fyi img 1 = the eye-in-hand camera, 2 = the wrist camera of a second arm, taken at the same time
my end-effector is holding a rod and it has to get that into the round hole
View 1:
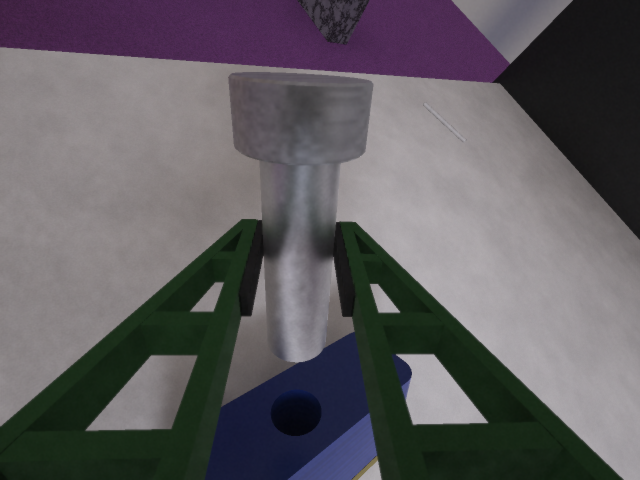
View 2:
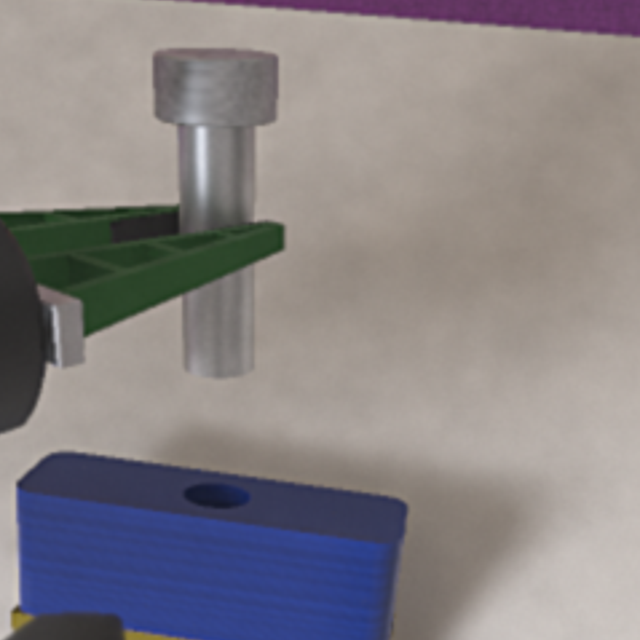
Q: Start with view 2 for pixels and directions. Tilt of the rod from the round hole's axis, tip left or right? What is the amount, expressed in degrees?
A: 4° right
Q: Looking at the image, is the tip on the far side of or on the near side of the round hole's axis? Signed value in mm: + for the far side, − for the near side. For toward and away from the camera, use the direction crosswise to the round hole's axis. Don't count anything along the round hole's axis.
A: -0.7
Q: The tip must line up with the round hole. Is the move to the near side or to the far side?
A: far side
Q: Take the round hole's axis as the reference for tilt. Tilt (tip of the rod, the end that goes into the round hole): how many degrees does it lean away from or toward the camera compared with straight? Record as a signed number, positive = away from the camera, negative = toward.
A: 3°
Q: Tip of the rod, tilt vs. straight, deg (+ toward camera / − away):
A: -3°
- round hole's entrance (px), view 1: (296, 411)
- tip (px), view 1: (296, 338)
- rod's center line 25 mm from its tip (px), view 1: (298, 273)
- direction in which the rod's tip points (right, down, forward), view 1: [-0.05, 0.87, 0.50]
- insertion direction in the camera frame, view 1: [-0.05, 0.90, 0.43]
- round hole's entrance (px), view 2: (216, 495)
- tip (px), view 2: (219, 366)
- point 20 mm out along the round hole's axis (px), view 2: (220, 426)
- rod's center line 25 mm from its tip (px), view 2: (217, 269)
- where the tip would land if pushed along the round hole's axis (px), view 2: (212, 496)
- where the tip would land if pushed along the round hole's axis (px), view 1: (295, 414)
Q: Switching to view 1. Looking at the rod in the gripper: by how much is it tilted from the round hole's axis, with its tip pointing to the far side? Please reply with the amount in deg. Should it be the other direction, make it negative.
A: 5
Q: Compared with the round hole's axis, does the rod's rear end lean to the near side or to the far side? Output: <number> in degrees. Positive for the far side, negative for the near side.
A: -5
